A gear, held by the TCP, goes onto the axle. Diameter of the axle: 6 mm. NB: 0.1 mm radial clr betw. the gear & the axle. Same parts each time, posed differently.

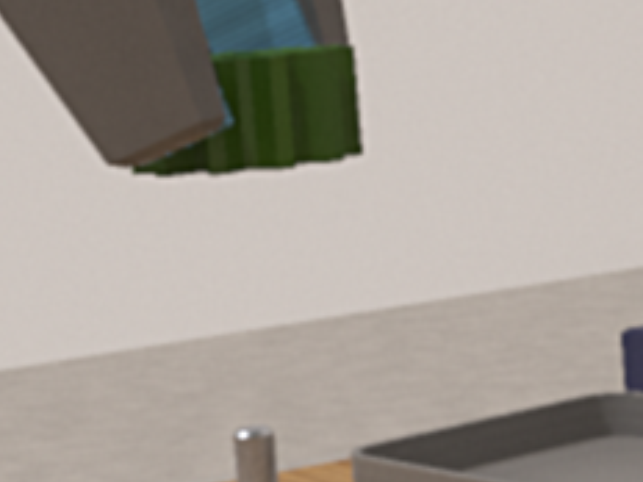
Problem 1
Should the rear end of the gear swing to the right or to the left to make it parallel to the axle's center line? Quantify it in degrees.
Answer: 0°
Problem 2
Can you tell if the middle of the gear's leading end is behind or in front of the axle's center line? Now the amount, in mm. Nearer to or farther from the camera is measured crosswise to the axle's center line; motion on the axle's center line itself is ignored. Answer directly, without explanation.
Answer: In front, 0.5 mm
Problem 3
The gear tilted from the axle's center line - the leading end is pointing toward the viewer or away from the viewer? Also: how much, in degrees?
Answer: 0°
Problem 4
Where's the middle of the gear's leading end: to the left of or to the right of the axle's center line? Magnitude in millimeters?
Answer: Right, 2.3 mm
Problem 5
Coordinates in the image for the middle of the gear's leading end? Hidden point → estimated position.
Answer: (247, 163)
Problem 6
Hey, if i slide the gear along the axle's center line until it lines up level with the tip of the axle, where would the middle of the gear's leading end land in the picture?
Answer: (269, 427)

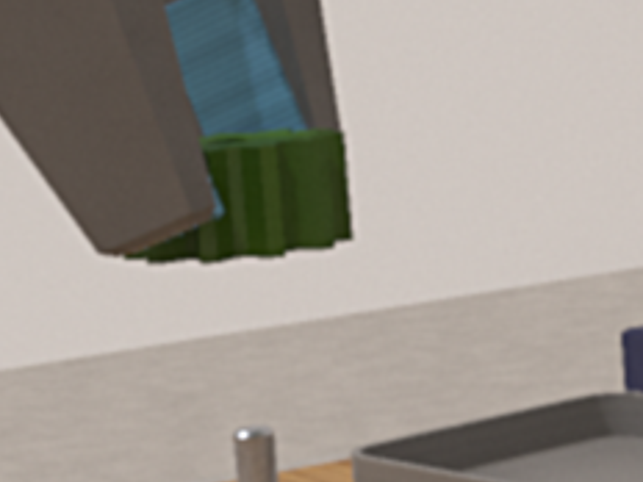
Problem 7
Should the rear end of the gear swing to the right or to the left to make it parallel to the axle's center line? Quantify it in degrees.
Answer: 0°
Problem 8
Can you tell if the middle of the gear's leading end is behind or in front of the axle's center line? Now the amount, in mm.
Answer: 0.0 mm
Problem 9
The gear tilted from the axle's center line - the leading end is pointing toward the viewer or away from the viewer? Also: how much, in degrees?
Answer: 0°
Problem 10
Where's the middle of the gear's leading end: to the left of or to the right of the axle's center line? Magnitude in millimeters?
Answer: 0.0 mm
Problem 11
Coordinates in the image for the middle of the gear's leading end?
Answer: (237, 248)
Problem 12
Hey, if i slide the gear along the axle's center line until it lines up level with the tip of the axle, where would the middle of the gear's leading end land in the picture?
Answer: (253, 428)

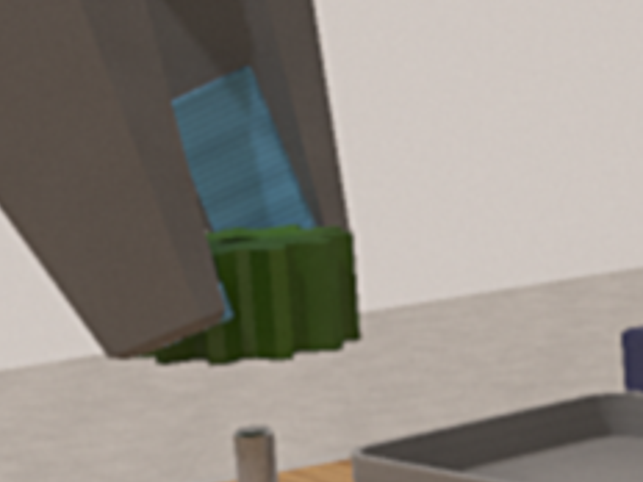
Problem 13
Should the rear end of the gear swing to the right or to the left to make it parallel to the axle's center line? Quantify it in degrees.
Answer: Left, 1°
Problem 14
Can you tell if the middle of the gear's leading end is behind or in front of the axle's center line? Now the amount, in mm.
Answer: In front, 0.1 mm
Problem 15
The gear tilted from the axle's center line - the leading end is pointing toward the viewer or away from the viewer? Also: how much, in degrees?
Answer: 0°
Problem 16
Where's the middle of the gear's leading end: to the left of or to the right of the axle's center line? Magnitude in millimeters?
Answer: 0.0 mm
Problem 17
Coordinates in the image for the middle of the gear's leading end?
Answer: (246, 346)
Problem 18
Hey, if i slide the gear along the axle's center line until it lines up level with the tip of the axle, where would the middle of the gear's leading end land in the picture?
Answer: (253, 428)

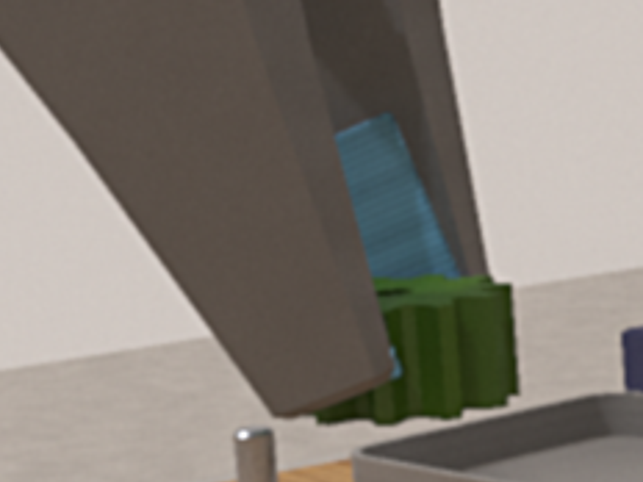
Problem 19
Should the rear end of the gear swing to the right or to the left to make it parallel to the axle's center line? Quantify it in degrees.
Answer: 0°
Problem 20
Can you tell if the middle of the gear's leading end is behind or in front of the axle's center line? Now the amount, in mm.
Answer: In front, 10.9 mm
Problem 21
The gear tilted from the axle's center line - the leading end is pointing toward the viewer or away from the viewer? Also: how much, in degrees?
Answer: 0°
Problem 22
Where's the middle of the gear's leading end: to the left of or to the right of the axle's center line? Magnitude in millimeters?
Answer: Right, 21.2 mm
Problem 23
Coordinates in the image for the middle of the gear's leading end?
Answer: (400, 402)
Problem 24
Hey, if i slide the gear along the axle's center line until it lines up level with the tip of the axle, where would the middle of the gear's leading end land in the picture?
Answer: (403, 431)
